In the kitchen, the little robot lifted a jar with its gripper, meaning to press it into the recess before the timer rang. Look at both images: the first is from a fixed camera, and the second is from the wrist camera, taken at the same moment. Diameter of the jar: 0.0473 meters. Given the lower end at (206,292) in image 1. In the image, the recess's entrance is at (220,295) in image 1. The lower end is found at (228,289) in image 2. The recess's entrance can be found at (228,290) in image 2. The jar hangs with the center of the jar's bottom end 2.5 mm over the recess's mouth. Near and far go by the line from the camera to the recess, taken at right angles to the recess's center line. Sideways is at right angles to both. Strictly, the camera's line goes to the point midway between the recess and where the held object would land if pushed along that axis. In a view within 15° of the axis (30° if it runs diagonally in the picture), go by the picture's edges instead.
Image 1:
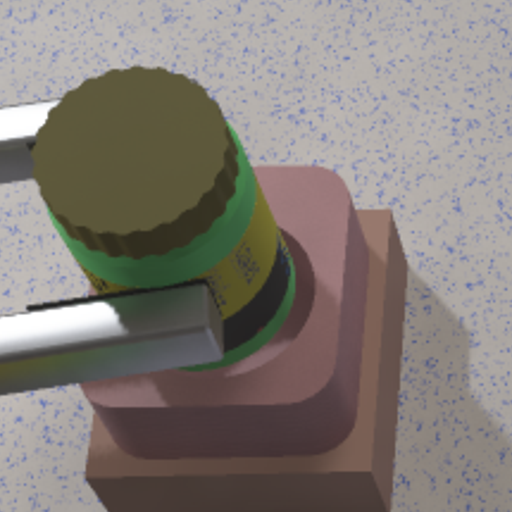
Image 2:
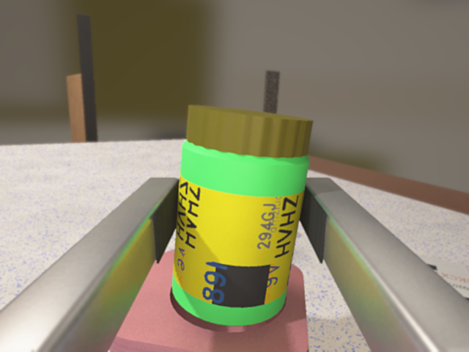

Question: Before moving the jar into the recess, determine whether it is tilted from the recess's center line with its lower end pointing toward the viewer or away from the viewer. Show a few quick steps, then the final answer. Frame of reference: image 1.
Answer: Lower end at (206,292)
50 mm back along its center line: (156,199)
If it were straight, that would be at (155,187)
The difference has a component of 10.8 px toward the viewer
At about 3.4 px/mm, that's 10.8 / 3.4 = 3.2 mm
Its rear end leans asin(3.2 / 50) = 4° that way, so its lower end points away from the viewer
=> away
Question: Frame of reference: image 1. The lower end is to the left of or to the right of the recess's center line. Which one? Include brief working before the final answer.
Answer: Lower end at (206,292), recess at (220,295)
Gap along the axis ≈ 2.5 mm
Pushed straight in, it lands at (208,297)
Its miss has a component of 11.7 px to the left
Scale that way ≈ 3.89 px/mm
Offset = 11.7 / 3.89 = 3.0 mm
=> left
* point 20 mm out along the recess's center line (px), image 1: (201,255)
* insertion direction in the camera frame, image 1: [0.01, 0.47, 0.88]
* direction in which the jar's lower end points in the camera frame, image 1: [-0.01, 0.41, 0.91]
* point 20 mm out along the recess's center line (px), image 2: (230,248)
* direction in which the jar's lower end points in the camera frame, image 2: [-0.12, 0.96, 0.24]
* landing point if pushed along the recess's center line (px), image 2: (228,294)
